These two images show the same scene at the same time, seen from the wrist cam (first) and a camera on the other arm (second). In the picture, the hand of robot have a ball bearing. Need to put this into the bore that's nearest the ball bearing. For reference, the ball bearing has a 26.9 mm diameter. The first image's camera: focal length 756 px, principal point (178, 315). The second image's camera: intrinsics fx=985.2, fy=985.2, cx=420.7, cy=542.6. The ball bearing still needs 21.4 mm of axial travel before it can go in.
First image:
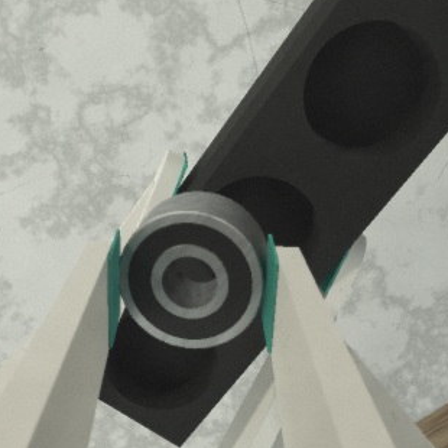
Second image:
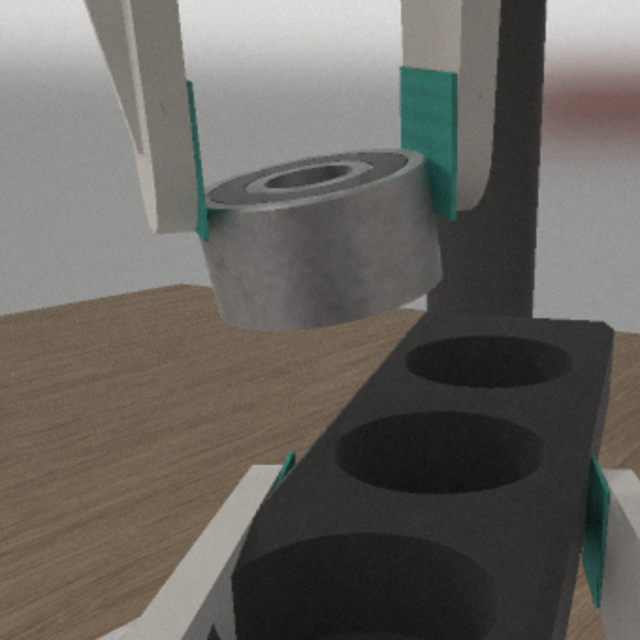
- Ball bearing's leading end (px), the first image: (200, 258)
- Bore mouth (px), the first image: (257, 237)
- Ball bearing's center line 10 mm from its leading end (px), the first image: (192, 276)
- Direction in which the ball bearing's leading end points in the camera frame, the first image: [0.18, -0.41, 0.89]
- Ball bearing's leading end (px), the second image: (331, 289)
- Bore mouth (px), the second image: (439, 448)
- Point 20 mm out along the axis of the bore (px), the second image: (439, 296)
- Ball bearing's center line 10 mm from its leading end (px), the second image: (313, 204)
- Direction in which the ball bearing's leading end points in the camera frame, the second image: [0.15, 0.84, 0.51]
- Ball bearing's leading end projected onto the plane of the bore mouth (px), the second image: (340, 456)
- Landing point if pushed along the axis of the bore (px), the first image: (200, 224)

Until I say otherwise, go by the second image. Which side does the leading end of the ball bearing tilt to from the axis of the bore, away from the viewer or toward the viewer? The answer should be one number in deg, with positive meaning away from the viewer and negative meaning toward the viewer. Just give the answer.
3

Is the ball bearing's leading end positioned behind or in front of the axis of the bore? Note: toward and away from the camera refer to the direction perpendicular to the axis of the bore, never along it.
In front

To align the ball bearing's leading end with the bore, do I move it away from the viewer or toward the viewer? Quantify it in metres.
0.0015 m away
